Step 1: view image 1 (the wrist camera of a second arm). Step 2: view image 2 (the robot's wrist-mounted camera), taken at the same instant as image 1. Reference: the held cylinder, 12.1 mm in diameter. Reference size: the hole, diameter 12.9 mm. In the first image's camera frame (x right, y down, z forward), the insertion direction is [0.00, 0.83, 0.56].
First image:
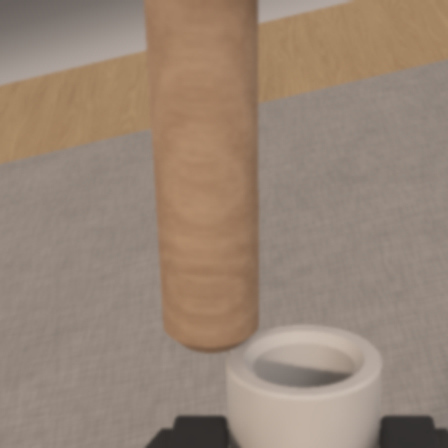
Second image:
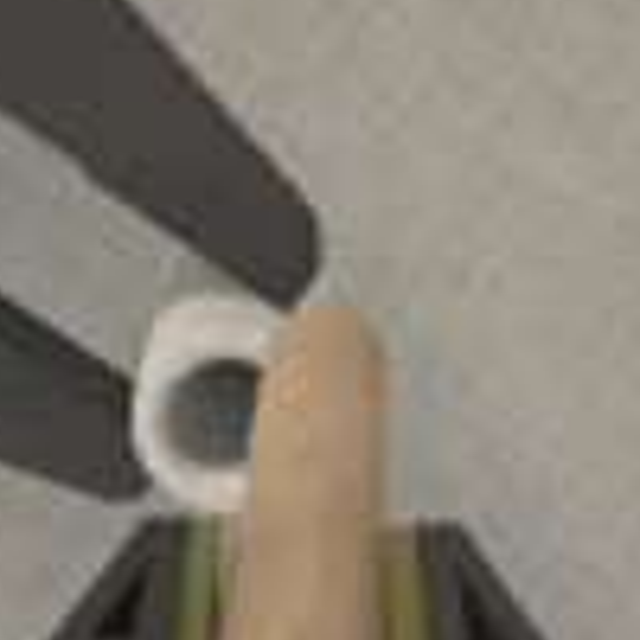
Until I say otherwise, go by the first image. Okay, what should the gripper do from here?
Shift the held cylinder 11.6 mm right and 3.8 mm towards the camera. Then guide it straight in.
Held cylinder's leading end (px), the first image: [211, 338]
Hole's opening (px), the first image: [303, 358]
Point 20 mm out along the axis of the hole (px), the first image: [303, 202]
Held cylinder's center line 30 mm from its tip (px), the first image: [204, 97]
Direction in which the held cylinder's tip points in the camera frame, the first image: [-0.02, 0.81, 0.58]
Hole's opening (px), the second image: [230, 423]
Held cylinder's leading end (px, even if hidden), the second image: [326, 358]
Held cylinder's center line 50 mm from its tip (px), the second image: [304, 613]
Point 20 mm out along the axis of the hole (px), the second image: [219, 513]
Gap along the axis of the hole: 1.1 mm
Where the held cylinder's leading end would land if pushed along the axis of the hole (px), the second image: [326, 354]
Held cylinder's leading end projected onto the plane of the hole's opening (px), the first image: [212, 346]
